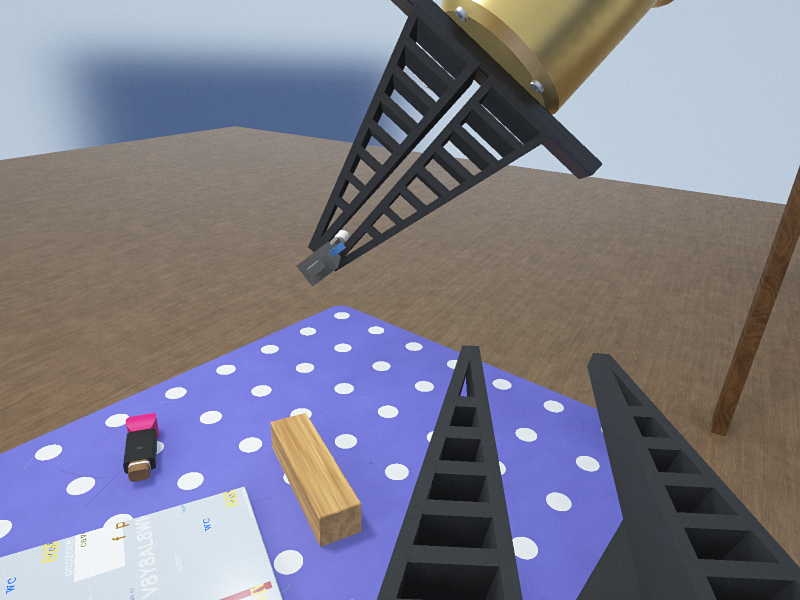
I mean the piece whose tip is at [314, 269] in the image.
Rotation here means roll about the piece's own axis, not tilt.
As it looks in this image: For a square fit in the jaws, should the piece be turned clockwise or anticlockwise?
Anticlockwise
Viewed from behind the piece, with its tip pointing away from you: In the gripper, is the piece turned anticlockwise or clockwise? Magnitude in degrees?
Anticlockwise, 11°
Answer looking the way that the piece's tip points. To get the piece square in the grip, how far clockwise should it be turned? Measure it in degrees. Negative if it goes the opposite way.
11
